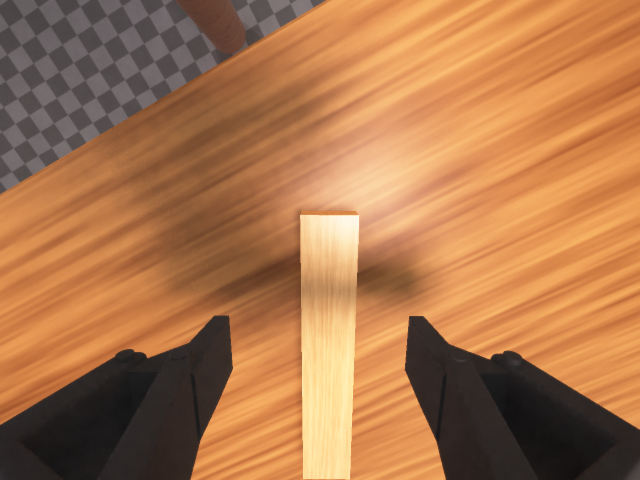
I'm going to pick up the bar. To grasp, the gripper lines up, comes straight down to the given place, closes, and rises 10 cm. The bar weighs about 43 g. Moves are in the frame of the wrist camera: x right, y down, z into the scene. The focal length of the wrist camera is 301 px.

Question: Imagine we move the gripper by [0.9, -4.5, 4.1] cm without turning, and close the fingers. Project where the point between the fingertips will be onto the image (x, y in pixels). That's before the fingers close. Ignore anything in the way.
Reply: [336, 229]

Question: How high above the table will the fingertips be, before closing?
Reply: 0.7 cm

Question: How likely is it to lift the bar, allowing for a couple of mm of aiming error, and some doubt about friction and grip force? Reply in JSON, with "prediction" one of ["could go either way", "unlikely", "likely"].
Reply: {"prediction": "likely"}
